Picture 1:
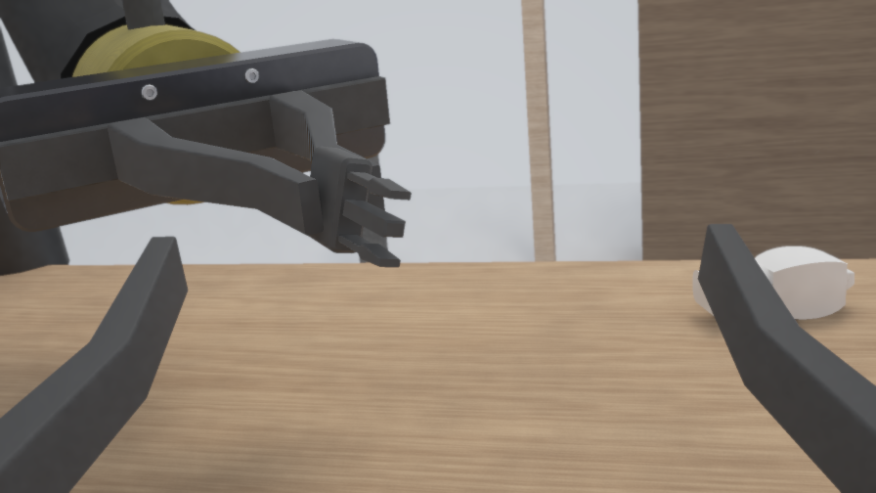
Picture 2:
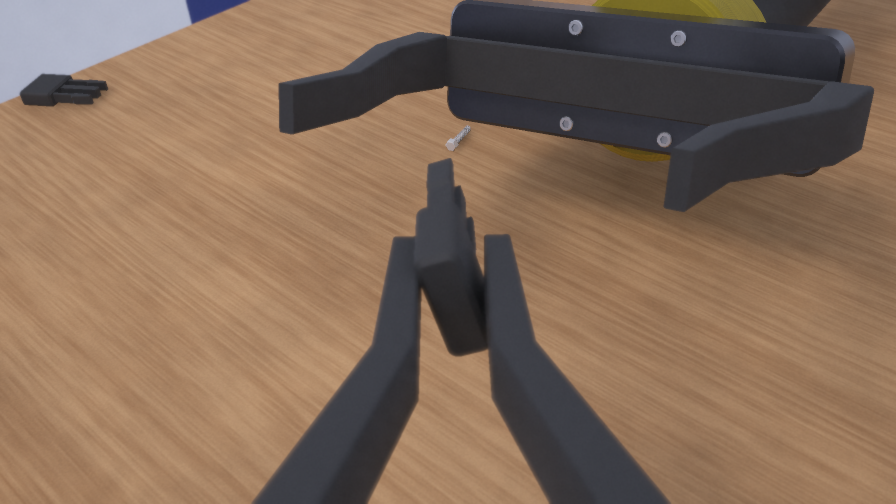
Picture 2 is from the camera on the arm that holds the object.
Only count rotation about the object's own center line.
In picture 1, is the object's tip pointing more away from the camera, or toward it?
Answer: toward
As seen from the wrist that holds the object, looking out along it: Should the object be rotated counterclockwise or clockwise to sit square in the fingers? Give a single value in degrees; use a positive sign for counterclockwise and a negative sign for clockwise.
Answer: -16
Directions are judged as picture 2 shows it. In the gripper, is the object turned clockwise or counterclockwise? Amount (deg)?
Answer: counterclockwise, 16 deg
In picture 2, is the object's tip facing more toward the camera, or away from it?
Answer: away
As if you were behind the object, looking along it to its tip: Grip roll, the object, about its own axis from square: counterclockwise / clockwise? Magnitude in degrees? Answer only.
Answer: counterclockwise, 16 deg
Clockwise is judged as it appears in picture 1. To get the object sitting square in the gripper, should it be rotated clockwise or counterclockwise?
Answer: counterclockwise
